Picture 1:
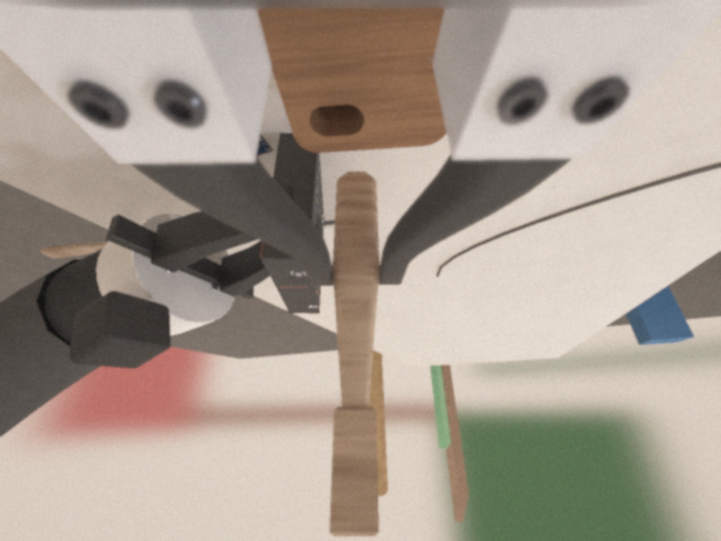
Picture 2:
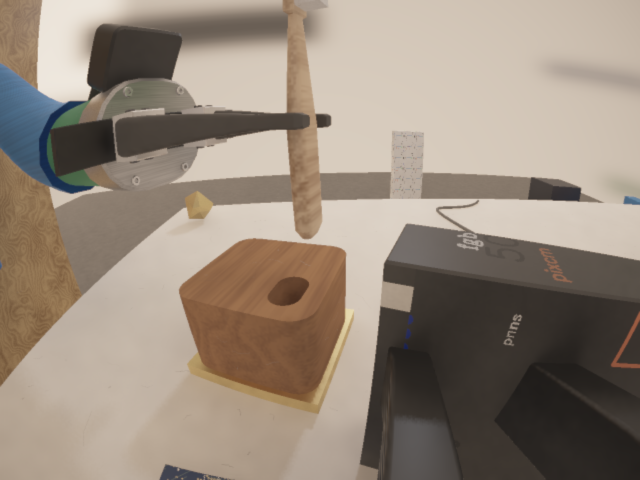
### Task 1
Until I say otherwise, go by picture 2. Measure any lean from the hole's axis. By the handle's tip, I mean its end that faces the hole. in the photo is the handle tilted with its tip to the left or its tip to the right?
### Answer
right
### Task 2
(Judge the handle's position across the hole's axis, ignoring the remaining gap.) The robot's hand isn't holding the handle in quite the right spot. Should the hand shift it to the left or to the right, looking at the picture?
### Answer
It should shift it to the left.
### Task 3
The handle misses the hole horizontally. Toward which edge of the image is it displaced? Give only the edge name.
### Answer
right
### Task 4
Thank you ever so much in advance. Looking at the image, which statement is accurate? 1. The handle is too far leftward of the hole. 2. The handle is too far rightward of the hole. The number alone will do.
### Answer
2
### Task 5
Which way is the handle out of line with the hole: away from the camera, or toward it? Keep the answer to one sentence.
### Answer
It is out of line away from the camera.
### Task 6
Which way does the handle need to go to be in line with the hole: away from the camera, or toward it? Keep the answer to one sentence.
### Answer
It needs to go toward the camera.
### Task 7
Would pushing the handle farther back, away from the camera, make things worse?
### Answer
Yes
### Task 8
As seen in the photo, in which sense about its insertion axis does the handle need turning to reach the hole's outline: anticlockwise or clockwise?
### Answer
anticlockwise
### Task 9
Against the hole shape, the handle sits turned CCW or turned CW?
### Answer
CW
